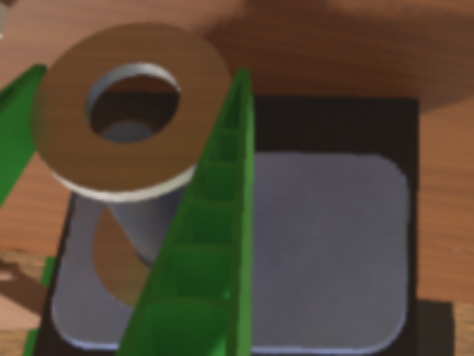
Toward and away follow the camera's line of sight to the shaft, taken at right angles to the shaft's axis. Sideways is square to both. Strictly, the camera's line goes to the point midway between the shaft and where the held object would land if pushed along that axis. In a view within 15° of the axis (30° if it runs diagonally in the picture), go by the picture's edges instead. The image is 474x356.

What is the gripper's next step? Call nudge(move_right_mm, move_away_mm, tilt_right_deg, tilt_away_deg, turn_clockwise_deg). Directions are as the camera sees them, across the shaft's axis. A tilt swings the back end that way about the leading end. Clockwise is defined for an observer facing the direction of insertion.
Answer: nudge(-5.9, -0.5, 0, 0, 0)
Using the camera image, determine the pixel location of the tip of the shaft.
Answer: (125, 151)
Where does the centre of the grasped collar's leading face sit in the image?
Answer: (136, 112)
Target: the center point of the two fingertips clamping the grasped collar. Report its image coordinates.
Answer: (146, 93)
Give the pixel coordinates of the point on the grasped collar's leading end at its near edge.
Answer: (176, 188)
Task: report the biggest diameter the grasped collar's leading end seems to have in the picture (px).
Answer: 204
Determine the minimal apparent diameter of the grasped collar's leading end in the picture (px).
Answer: 162
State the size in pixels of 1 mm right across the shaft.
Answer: 4.7
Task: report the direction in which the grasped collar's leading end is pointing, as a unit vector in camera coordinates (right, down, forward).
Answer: [-0.01, 0.53, 0.85]
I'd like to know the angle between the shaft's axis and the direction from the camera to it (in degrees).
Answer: 33
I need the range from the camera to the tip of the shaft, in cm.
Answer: 20.7 cm
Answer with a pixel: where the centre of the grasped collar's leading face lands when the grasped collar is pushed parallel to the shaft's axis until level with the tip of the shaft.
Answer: (149, 137)
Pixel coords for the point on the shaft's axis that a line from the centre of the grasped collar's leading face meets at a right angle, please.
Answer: (111, 126)
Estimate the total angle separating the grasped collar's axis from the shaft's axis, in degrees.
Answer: 0
